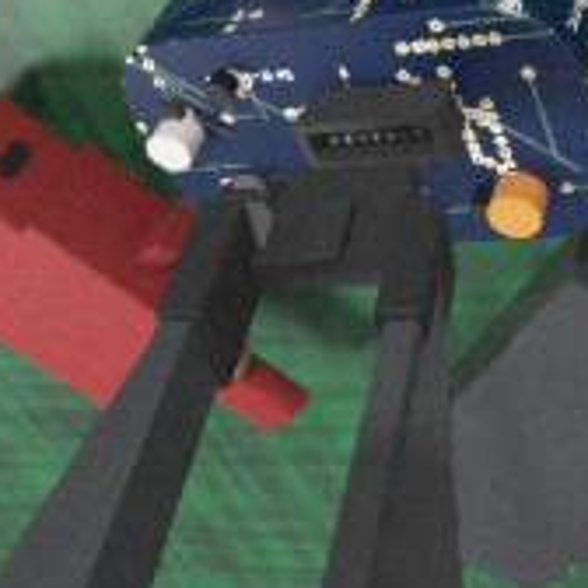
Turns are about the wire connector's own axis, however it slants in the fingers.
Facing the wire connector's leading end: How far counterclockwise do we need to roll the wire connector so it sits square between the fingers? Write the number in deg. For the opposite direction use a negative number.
7.8

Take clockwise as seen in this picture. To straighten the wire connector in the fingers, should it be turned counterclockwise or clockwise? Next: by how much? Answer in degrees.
clockwise, 7.8 degrees

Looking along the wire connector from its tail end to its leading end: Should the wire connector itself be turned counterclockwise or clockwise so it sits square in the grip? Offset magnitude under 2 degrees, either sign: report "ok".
clockwise

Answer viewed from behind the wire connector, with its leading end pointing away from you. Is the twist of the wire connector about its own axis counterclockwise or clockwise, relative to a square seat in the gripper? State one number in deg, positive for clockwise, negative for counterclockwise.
-7.8
